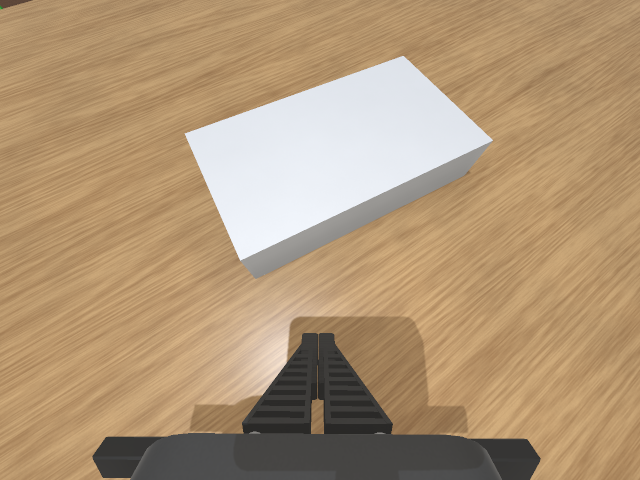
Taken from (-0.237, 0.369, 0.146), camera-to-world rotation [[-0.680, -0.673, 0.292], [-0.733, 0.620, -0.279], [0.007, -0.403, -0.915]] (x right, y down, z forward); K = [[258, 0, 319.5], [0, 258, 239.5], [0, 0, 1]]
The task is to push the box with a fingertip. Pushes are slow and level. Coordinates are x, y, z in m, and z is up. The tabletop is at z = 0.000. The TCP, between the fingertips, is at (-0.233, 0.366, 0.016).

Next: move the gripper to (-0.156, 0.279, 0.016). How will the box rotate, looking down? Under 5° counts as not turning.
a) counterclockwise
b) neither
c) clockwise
c
